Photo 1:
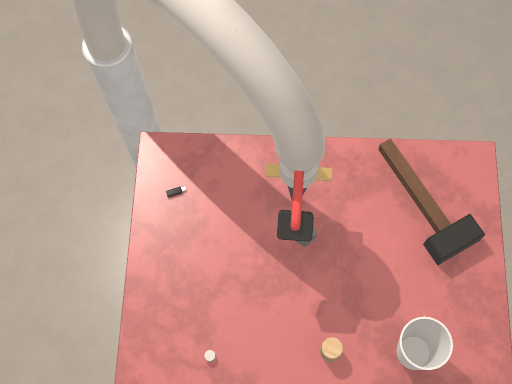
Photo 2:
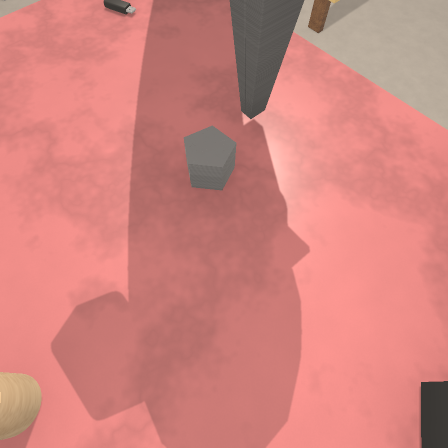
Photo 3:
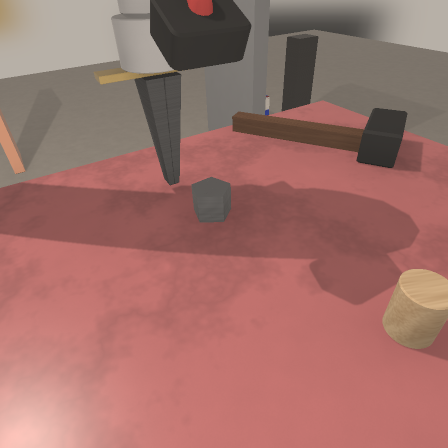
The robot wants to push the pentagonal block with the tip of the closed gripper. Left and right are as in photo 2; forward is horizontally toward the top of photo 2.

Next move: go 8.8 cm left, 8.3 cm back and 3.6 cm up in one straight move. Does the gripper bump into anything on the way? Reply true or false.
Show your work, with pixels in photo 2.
Path of the gripper's tip: [252, 112] to [120, 167]
Height above the table: 1.0 cm to 4.6 cm
After 3.9 cm, a finger hits the pentagonal block at [216, 128].
Answer: true
